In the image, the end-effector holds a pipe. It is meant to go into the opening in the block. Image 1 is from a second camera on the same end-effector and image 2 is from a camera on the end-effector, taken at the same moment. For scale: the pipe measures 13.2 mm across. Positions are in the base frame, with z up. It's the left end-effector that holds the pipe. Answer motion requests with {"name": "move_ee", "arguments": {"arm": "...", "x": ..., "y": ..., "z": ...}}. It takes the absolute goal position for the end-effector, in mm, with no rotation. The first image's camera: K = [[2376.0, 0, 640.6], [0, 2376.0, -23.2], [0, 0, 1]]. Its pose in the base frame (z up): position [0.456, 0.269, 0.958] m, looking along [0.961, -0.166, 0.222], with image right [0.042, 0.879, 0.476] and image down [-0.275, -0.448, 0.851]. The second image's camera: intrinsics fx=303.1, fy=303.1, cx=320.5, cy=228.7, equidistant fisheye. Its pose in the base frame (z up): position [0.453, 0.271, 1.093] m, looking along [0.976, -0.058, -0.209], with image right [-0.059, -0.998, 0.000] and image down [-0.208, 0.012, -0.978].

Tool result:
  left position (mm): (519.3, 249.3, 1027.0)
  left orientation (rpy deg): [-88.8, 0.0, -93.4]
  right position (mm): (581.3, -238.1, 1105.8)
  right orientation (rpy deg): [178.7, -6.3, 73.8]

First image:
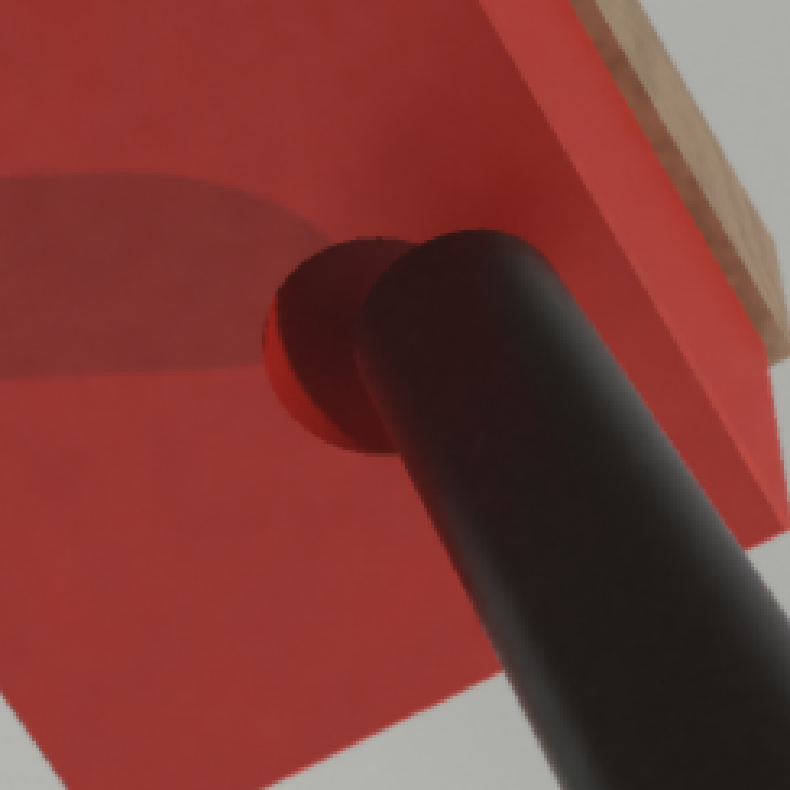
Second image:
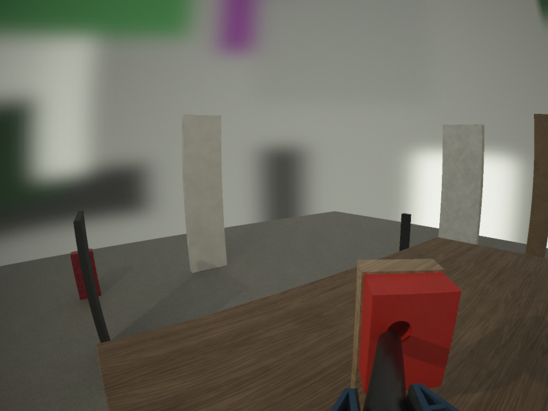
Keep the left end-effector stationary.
{"name": "move_ee", "arguments": {"arm": "left", "x": 519.3, "y": 249.3, "z": 1027.0}}
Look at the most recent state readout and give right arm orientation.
[178.7, -6.3, 73.8]
